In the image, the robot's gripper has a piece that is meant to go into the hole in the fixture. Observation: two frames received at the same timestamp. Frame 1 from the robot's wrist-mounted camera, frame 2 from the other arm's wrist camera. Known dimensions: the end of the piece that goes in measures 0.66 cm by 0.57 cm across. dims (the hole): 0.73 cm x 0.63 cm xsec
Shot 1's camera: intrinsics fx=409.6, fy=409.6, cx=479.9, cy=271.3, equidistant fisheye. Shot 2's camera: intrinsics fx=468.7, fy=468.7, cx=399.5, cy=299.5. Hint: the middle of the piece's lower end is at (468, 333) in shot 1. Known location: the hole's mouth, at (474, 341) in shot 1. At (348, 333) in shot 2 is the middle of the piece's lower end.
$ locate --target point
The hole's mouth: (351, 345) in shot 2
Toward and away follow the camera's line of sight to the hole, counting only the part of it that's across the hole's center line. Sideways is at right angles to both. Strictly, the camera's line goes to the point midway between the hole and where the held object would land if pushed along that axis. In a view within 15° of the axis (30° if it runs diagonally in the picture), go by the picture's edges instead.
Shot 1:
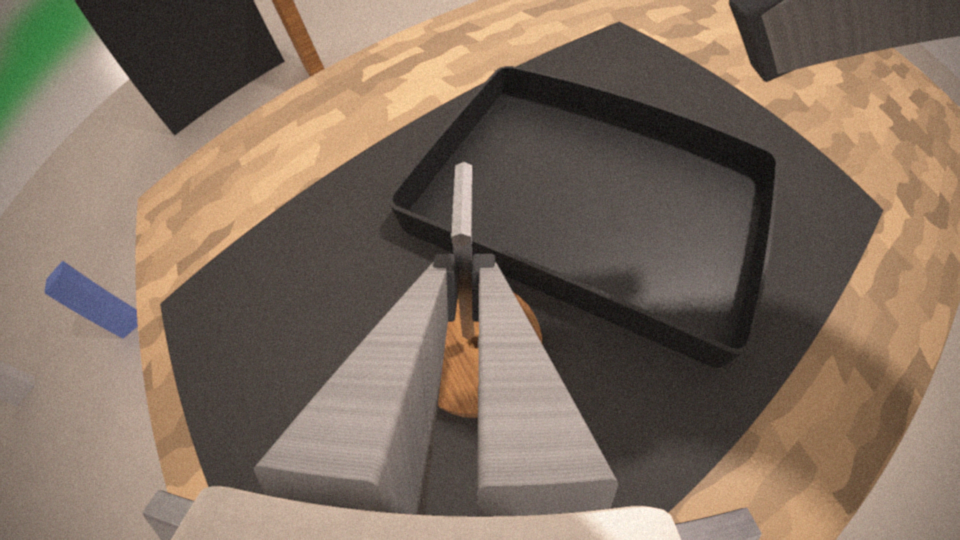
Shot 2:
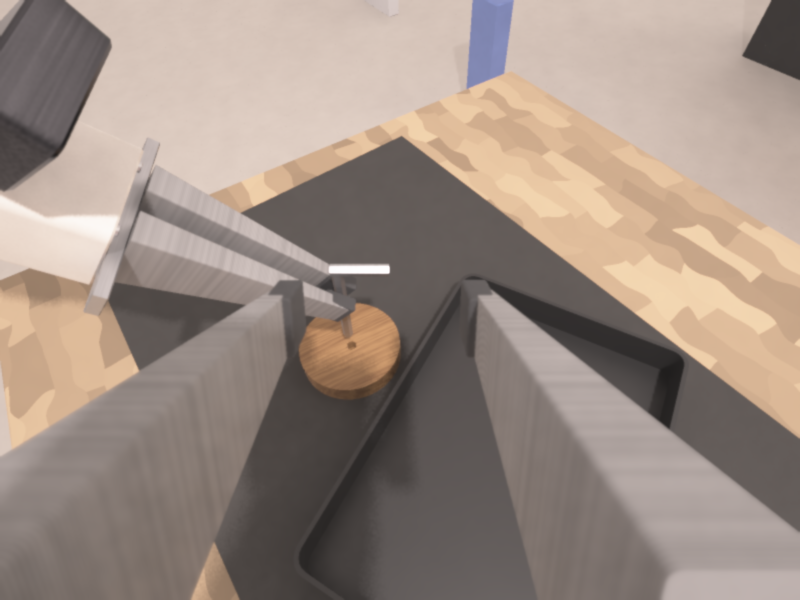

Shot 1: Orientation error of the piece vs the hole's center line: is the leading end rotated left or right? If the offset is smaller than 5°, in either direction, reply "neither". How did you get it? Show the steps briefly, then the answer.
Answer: Leading end at (468, 333)
50 mm back along its center line: (464, 278)
If it were straight, that would be at (445, 286)
The difference has a component of 20.6 px right
At about 2.79 px/mm, that's 20.6 / 2.79 = 7.4 mm
Its back end leans asin(7.4 / 50) = 9° that way, so its leading end points left
=> Left

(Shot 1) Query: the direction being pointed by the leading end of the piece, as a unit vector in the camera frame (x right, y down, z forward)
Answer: [0.00, 0.53, 0.85]

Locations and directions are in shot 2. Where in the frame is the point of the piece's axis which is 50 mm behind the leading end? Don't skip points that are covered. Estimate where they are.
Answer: (341, 296)

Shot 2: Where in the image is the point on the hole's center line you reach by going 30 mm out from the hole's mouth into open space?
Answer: (345, 320)

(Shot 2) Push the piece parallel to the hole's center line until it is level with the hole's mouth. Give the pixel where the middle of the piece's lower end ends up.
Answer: (350, 344)

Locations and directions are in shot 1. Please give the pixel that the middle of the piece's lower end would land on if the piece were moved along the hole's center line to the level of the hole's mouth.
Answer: (472, 342)
